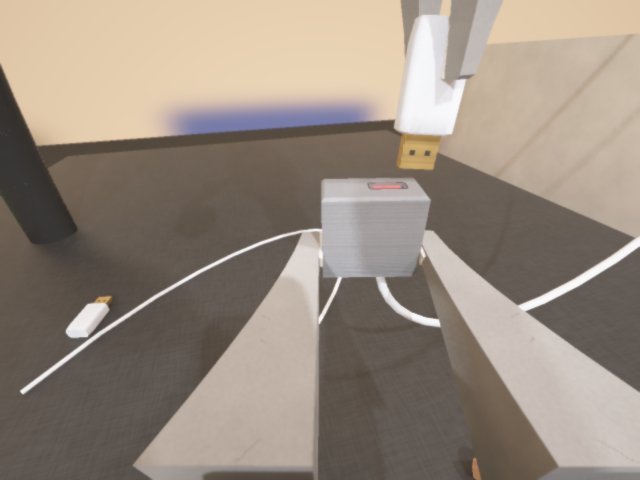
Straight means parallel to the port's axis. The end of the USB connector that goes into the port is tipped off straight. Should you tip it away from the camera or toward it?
away

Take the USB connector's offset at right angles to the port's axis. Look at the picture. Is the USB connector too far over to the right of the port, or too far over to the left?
right

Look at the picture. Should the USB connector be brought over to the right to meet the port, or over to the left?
left

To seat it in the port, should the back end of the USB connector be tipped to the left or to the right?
left

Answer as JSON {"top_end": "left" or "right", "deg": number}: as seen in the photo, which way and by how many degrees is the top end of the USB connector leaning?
{"top_end": "right", "deg": 3}

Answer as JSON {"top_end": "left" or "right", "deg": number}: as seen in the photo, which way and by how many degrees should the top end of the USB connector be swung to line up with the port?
{"top_end": "left", "deg": 3}

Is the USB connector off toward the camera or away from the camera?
away from the camera
